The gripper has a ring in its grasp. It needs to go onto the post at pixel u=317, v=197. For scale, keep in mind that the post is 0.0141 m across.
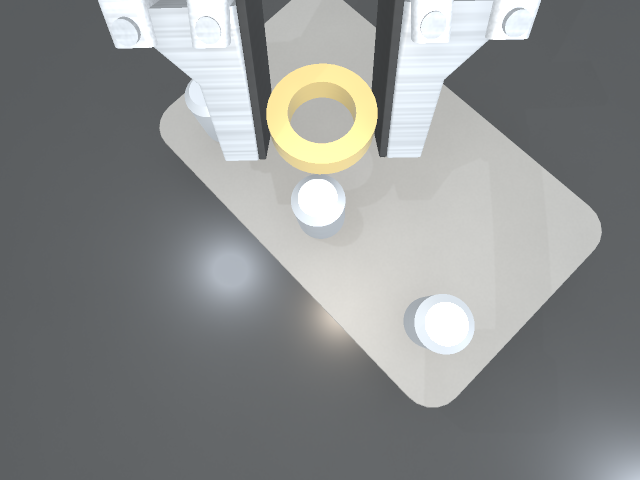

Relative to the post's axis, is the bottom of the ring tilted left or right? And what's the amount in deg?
2° left
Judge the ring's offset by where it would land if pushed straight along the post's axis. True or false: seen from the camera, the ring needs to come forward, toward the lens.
True
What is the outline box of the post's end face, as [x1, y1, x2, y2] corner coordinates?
[297, 178, 337, 216]
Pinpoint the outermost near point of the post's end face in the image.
[320, 216]
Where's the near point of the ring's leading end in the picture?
[328, 174]
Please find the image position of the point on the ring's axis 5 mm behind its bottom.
[321, 115]
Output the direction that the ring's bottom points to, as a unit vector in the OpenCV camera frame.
[0.01, 0.23, 0.97]
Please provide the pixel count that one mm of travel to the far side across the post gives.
3.8
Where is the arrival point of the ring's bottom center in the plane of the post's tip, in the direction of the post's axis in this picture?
[322, 127]
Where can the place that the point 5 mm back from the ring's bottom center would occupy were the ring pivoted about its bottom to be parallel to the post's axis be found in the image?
[321, 116]
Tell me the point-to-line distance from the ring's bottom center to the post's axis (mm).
19
